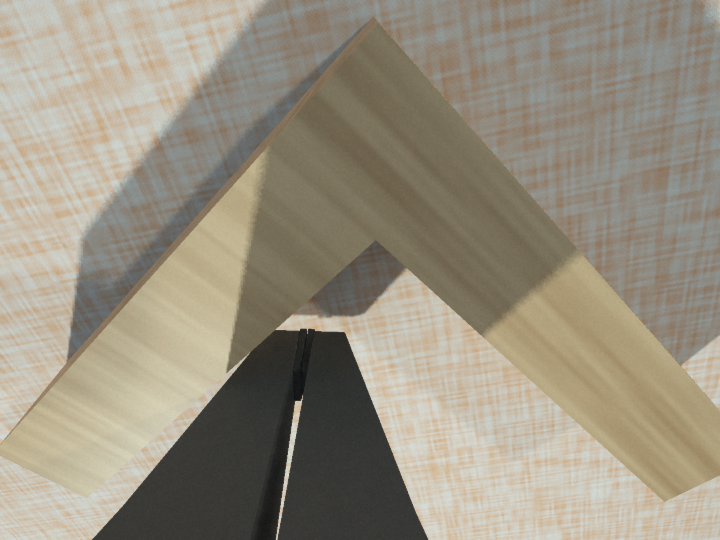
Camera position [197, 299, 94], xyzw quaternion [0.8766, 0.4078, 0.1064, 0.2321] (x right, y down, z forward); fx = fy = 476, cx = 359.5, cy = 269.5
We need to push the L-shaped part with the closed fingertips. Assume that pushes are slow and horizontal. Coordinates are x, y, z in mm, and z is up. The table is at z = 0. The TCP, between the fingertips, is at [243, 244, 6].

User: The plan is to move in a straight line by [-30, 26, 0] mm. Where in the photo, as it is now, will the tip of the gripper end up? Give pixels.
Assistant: [302, 178]

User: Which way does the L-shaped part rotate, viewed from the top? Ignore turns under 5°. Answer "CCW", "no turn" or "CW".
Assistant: CW
